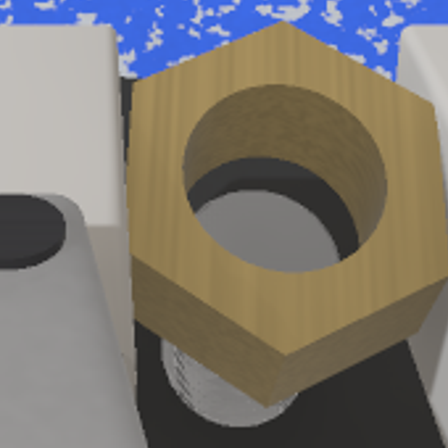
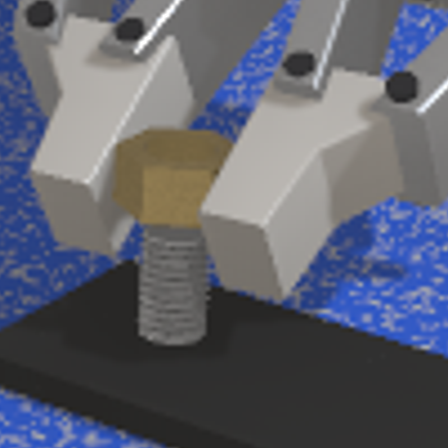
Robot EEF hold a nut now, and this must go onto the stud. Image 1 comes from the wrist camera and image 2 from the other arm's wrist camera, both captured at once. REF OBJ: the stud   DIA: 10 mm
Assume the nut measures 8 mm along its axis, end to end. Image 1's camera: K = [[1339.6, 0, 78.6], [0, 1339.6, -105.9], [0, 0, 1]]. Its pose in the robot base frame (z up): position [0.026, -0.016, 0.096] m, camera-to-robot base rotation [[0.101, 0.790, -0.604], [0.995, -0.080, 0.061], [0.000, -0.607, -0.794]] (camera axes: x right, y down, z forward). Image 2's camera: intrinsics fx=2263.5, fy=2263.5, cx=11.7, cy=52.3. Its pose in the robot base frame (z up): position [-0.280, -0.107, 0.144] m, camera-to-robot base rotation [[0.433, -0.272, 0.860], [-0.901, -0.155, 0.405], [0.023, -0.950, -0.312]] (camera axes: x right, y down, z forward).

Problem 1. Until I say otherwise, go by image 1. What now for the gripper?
It's lined up and straight, so slide it straight on.
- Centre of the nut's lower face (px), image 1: (266, 241)
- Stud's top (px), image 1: (259, 264)
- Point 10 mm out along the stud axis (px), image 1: (279, 190)
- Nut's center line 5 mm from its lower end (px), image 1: (276, 203)
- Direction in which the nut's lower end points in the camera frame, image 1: [0.00, 0.61, 0.79]
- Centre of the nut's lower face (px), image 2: (177, 205)
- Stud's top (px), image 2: (176, 229)
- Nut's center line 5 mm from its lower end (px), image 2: (179, 172)
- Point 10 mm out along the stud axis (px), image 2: (179, 163)
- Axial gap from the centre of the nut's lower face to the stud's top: 3.6 mm
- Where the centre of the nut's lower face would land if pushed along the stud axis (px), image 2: (176, 229)
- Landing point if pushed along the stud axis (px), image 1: (259, 266)
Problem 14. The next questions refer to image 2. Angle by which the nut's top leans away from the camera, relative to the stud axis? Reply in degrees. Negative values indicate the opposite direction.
0
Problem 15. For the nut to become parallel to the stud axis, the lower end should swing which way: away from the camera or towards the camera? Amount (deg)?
0 deg
